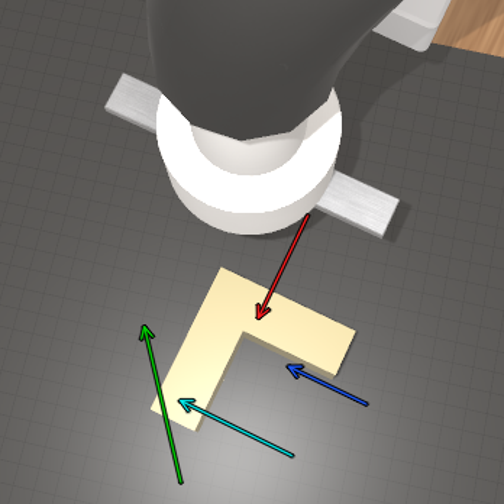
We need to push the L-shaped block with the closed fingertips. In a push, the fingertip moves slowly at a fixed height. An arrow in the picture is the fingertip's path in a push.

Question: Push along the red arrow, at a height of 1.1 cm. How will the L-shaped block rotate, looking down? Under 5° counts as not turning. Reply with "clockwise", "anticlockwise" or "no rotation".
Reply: no rotation
